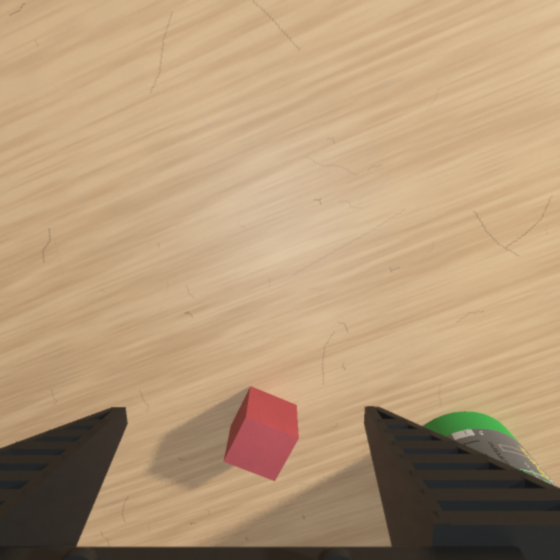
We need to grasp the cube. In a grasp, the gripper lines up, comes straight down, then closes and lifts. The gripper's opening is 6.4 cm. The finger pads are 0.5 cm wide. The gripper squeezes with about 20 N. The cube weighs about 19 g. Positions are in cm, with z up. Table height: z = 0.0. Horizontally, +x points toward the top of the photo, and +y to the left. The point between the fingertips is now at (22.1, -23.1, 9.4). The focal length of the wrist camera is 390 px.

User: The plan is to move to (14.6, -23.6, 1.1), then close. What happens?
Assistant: It's held firmly, and lifts cleanly.

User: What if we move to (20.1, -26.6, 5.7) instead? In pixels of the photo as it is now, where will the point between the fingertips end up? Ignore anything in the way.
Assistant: (347, 403)

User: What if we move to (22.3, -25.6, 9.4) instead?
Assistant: (336, 408)
